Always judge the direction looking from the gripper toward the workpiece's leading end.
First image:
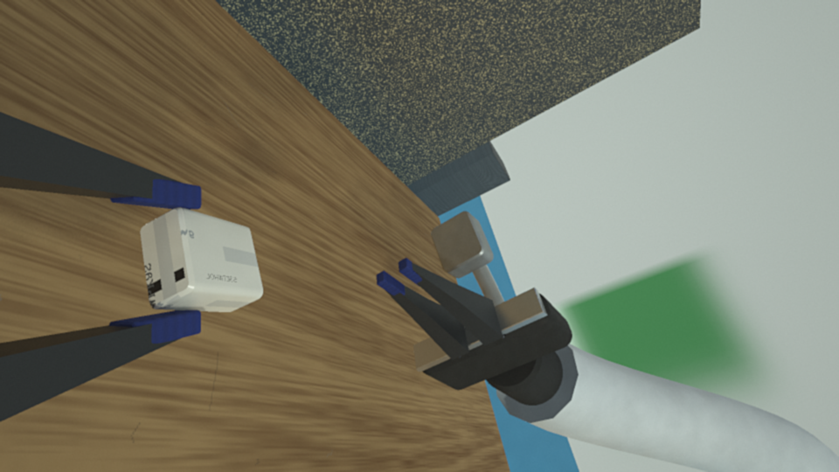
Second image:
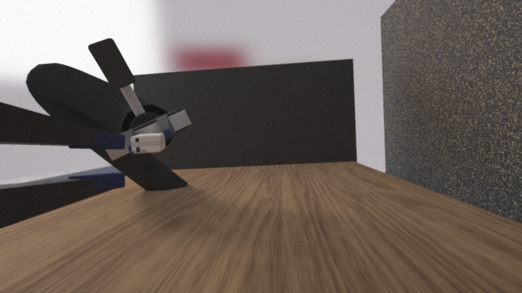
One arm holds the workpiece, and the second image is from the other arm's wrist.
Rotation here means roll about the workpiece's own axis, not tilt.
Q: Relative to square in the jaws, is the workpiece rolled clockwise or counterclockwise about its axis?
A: counterclockwise

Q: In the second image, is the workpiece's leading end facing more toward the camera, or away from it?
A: toward
